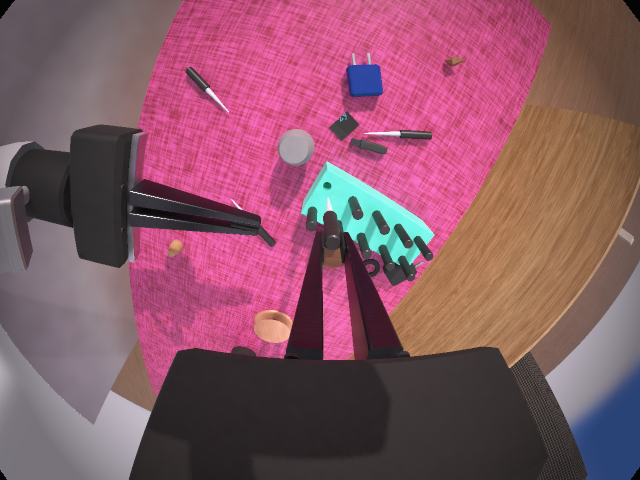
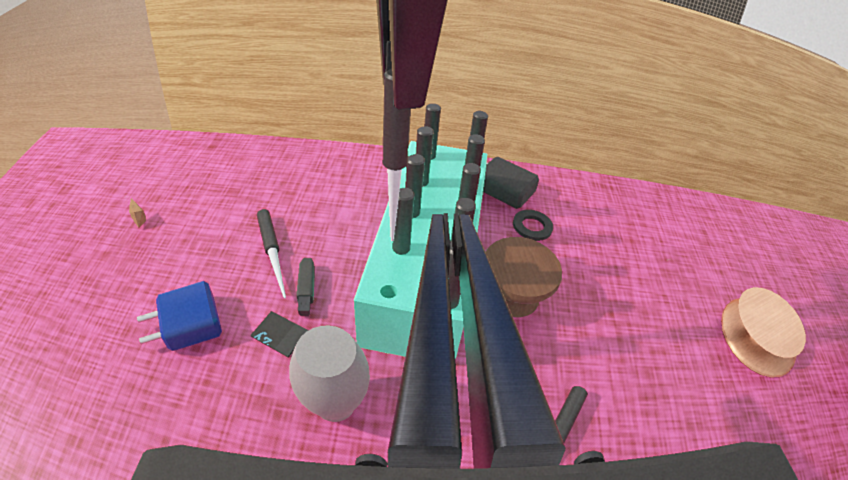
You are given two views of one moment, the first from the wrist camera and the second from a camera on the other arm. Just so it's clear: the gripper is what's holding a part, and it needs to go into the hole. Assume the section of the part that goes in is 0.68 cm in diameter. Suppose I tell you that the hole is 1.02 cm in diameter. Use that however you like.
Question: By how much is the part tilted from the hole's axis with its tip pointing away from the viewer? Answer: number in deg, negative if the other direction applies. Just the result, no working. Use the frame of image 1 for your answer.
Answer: 0
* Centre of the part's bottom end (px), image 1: (328, 198)
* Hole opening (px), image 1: (327, 186)
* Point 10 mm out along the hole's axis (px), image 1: (327, 188)
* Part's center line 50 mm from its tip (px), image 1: (330, 217)
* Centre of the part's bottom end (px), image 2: (392, 240)
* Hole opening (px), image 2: (388, 291)
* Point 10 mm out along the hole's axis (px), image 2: (389, 280)
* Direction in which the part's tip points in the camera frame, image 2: [-0.07, 0.72, 0.70]
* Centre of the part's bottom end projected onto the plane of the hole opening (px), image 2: (390, 291)
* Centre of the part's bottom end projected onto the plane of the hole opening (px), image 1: (327, 186)
